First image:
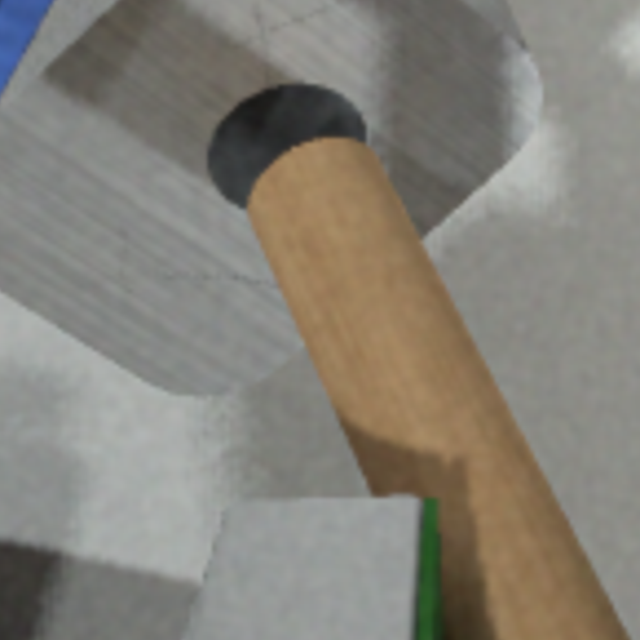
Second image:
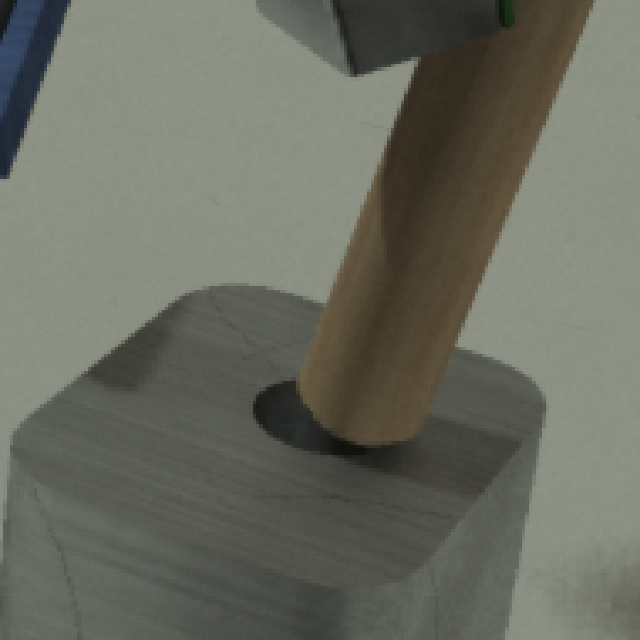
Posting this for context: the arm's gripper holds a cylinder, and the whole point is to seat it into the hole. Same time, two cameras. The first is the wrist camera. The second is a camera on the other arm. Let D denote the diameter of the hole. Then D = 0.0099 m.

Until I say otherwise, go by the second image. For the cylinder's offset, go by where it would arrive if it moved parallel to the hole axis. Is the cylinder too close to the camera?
Yes.
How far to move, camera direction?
1 mm away from the camera.
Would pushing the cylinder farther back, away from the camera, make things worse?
No
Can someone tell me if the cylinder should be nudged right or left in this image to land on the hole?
It should be nudged left.
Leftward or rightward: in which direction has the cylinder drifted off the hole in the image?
Rightward
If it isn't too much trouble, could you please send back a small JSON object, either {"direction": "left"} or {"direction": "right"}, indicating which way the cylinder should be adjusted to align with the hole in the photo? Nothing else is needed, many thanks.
{"direction": "left"}
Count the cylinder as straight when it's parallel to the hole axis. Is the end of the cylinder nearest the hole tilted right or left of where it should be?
left
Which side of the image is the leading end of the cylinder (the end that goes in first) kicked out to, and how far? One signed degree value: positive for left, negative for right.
11°
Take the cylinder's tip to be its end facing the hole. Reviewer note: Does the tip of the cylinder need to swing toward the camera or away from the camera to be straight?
The tip needs to swing 2° toward the camera.
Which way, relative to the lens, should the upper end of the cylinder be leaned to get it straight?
Away from the lens
